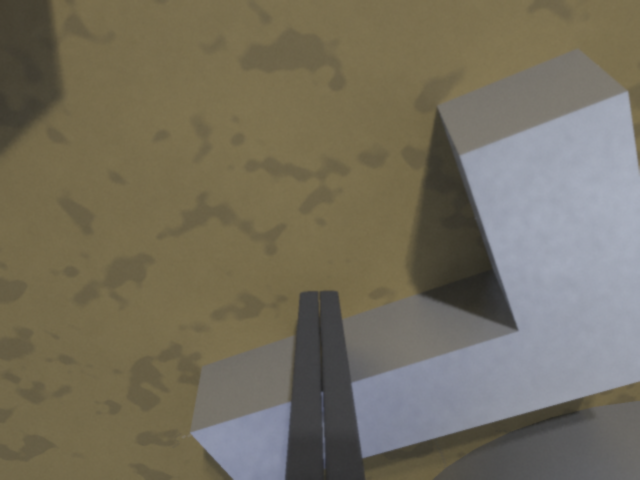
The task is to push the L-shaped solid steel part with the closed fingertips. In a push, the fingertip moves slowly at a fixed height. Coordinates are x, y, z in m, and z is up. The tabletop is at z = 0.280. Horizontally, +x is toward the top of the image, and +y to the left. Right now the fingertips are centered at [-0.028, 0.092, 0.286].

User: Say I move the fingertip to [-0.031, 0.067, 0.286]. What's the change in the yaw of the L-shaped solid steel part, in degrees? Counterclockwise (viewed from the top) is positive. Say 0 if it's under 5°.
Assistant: 17

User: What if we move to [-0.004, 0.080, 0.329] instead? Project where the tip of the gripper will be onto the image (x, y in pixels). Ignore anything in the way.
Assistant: [443, 423]

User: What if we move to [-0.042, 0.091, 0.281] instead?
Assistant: [325, 347]

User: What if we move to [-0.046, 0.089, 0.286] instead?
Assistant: [336, 375]

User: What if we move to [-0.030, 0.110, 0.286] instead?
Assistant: [226, 321]
